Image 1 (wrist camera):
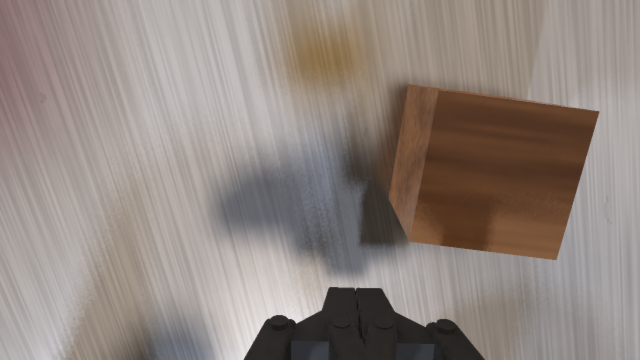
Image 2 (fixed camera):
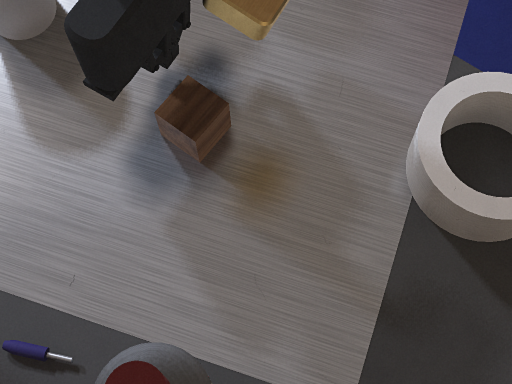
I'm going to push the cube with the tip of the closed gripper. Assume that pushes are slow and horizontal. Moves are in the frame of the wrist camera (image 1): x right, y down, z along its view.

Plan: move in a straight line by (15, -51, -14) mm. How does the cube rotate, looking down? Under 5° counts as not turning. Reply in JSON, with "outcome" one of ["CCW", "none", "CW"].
{"outcome": "CW"}

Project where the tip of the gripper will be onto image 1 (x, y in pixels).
(415, 137)

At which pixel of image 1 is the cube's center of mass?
(474, 162)
